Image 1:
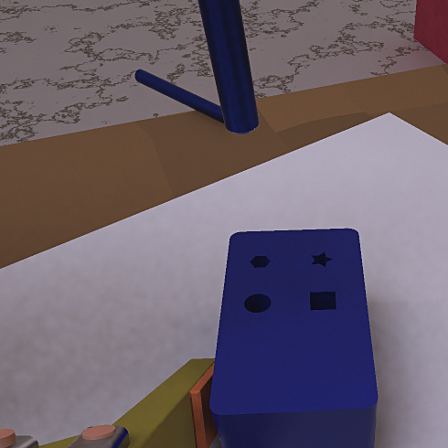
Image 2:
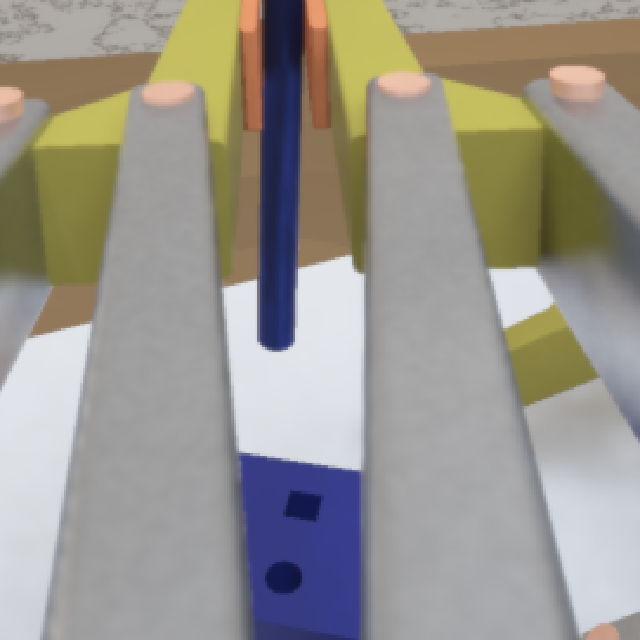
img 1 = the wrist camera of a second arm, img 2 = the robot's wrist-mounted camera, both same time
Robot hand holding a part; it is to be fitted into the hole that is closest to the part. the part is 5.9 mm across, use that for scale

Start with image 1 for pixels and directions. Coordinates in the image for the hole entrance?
[257, 303]
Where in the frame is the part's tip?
[242, 127]
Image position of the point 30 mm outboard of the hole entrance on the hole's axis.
[239, 188]
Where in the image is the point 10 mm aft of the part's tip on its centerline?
[231, 69]
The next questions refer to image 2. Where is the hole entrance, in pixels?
[283, 577]
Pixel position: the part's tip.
[276, 342]
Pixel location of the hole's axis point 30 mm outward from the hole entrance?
[276, 419]
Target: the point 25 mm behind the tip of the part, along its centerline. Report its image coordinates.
[279, 198]
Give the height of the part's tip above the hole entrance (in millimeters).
42.0
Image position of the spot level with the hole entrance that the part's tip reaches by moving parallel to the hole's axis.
[286, 565]
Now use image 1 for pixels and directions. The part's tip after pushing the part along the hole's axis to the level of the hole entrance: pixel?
[267, 302]
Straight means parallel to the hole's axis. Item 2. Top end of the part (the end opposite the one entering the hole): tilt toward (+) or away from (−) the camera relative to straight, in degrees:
3.7°
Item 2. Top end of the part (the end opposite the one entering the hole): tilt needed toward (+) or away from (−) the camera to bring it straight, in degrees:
-3.7°
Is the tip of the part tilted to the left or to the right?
The tip is tilted to the right.
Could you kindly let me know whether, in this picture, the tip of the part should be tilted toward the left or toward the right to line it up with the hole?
The tip should be tilted toward the left.
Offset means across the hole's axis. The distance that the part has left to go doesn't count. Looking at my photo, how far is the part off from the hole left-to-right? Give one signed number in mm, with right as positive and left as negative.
+2.3 mm
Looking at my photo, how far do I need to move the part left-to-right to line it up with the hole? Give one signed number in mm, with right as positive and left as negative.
-2.3 mm
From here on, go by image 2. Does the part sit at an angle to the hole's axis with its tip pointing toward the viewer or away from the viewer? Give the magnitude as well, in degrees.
2.9° away
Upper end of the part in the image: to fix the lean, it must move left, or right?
left
